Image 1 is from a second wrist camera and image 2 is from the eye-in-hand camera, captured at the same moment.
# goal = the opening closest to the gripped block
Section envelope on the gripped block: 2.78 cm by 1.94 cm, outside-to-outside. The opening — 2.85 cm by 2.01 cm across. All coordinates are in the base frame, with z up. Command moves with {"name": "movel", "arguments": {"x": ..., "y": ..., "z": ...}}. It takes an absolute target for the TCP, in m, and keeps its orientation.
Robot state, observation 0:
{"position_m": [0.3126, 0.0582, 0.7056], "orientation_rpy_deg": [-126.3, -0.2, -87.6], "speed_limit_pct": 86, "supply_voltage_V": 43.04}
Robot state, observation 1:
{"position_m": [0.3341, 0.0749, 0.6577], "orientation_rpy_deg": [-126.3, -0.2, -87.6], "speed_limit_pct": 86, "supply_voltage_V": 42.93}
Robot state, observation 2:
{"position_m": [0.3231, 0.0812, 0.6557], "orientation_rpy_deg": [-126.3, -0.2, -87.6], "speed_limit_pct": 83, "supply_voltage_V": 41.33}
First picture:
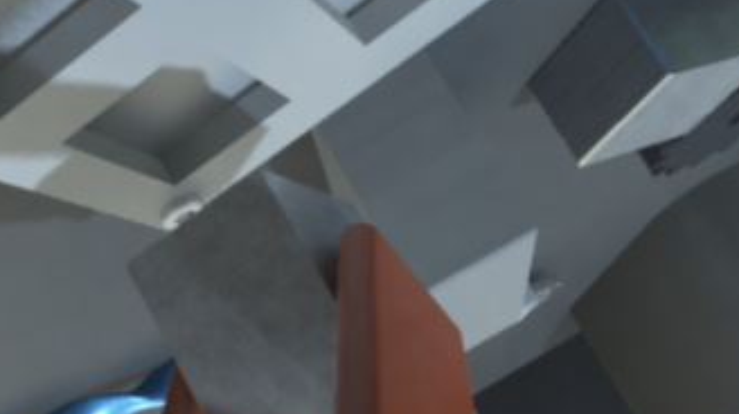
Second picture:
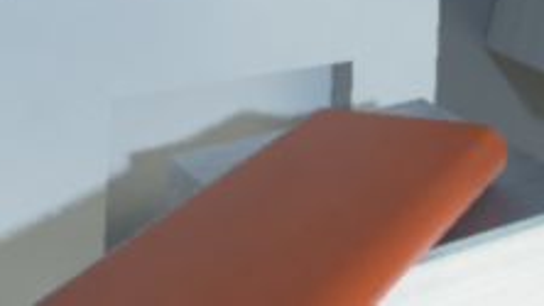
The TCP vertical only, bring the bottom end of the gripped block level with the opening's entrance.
{"name": "movel", "arguments": {"x": 0.3231, "y": 0.0812, "z": 0.6395}}
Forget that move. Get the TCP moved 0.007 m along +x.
{"name": "movel", "arguments": {"x": 0.3301, "y": 0.0812, "z": 0.6557}}
